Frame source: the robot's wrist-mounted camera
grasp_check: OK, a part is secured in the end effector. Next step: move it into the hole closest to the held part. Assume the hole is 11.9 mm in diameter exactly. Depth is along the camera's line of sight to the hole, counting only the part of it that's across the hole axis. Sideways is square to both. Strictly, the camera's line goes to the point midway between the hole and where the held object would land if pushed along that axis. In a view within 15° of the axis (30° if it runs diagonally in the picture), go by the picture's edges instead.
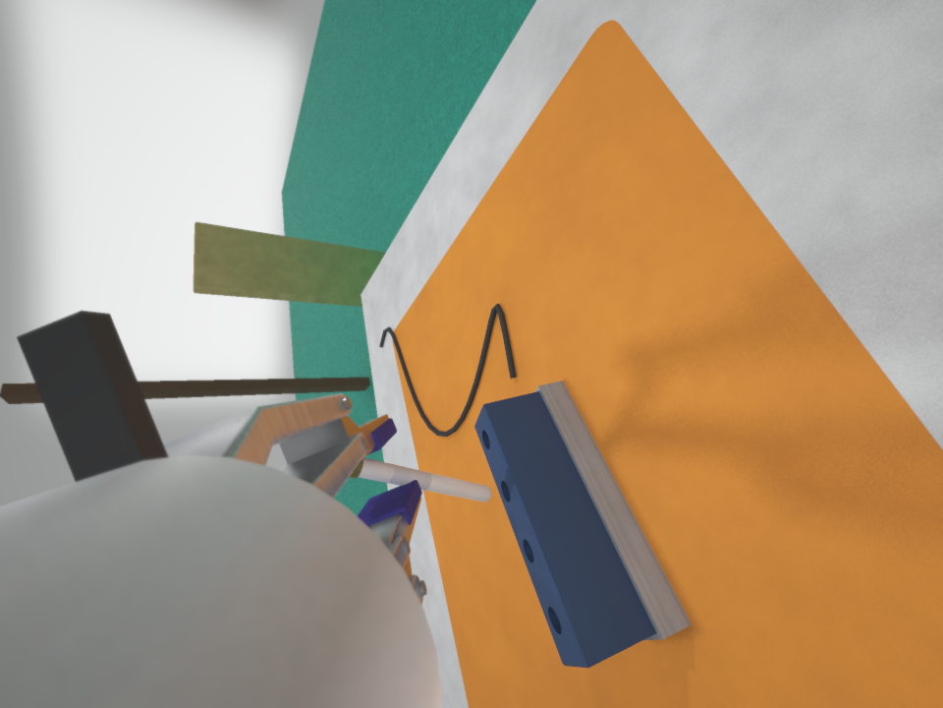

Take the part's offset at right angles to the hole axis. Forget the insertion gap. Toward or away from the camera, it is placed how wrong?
Too much toward the camera
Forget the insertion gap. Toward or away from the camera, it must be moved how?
Away from the camera
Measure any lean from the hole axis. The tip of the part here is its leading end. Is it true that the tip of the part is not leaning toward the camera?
Yes
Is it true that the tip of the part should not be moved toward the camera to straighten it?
No
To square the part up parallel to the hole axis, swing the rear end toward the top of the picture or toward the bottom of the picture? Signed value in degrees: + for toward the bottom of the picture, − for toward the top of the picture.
20
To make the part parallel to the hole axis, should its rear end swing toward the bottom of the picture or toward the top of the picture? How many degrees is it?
20 degrees down
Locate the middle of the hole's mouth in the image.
(505, 491)
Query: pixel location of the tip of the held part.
(489, 494)
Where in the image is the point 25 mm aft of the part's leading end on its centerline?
(454, 487)
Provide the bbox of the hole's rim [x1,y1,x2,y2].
[501, 480, 510, 502]
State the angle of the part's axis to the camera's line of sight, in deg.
49
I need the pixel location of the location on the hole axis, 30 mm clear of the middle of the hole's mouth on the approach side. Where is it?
(455, 506)
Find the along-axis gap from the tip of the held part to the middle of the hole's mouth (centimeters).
1.1
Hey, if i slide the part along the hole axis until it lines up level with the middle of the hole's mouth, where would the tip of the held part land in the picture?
(507, 489)
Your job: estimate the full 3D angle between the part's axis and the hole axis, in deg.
34
